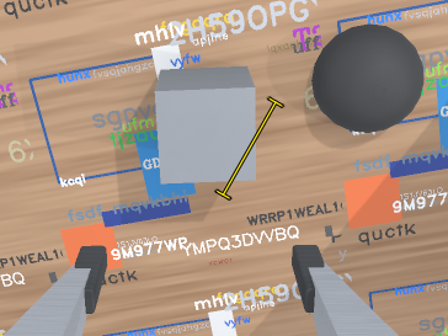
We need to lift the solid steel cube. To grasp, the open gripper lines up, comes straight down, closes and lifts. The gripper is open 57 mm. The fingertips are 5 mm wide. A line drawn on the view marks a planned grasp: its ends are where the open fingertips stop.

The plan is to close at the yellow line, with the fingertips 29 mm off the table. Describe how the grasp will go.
It slips out as the fingers close.
